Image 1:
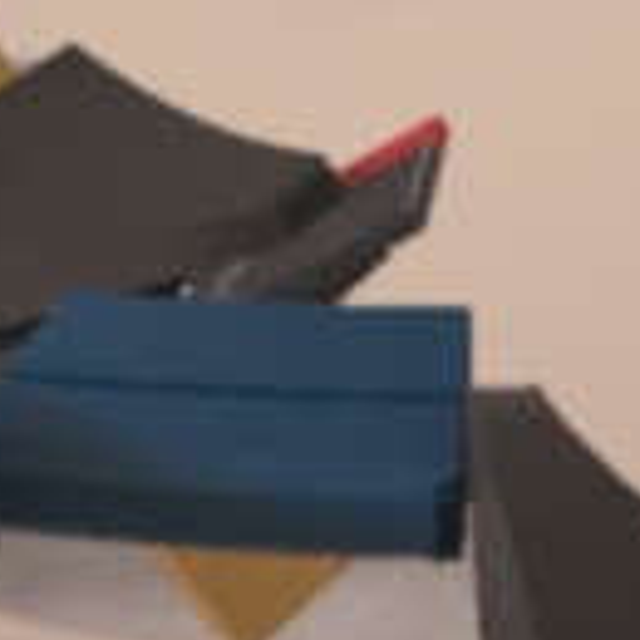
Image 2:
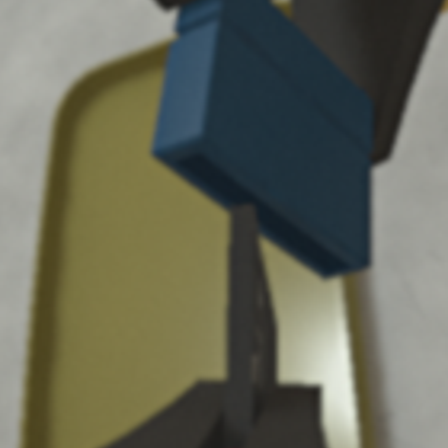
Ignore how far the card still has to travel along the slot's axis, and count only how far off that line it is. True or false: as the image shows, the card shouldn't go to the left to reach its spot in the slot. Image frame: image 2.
True
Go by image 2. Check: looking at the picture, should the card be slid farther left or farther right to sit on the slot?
Farther right
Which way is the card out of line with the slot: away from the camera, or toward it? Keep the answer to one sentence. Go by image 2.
It is out of line away from the camera.
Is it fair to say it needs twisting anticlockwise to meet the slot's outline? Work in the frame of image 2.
Yes
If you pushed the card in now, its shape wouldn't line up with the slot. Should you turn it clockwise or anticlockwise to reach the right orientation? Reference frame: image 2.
Turn it anticlockwise.
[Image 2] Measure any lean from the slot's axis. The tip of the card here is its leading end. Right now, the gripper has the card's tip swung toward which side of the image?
Left
